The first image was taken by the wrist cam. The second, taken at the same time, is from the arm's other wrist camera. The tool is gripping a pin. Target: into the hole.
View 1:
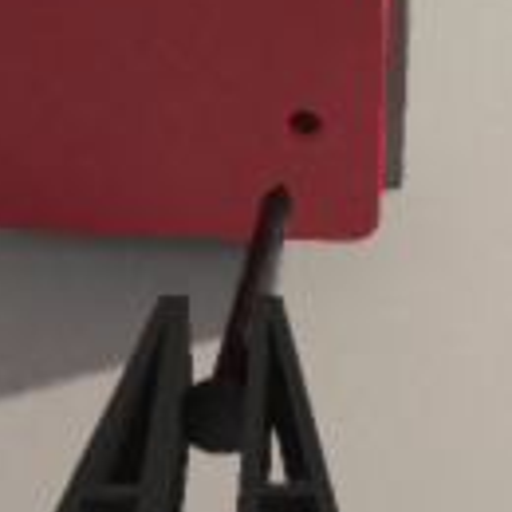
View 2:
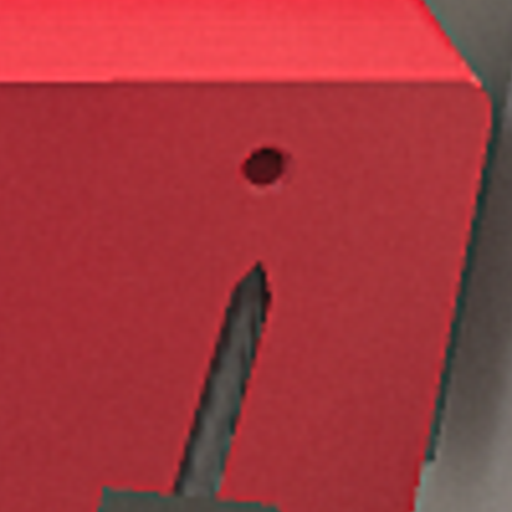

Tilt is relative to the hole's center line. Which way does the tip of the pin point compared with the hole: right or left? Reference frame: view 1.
Right
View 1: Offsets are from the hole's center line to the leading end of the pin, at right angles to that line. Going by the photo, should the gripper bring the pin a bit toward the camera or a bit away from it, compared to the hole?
A bit away from the camera, 3.7 mm.
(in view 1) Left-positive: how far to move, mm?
-1.7 mm
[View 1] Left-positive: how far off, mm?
1.7 mm
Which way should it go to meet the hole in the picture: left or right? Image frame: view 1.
Right
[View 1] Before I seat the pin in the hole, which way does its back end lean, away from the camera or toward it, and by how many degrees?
Toward the camera, by 22.8 degrees.
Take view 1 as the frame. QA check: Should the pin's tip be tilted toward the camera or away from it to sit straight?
The tip should be tilted 22.8° toward the camera.
